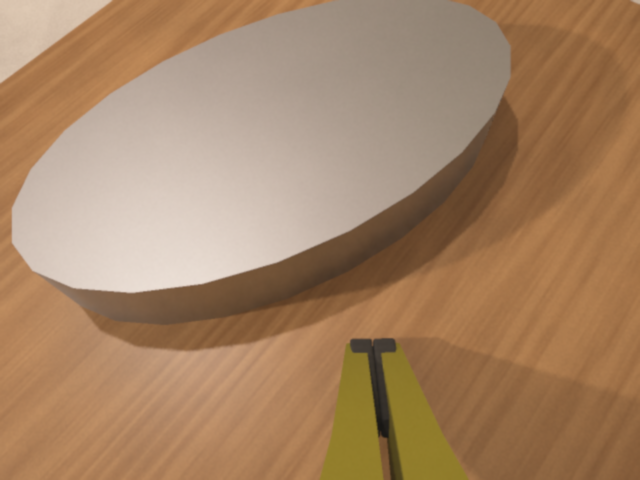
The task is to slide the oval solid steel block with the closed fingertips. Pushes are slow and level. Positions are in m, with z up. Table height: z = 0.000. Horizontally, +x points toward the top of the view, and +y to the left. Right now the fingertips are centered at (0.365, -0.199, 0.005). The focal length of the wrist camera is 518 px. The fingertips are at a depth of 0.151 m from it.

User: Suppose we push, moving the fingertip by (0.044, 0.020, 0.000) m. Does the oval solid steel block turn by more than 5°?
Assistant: No
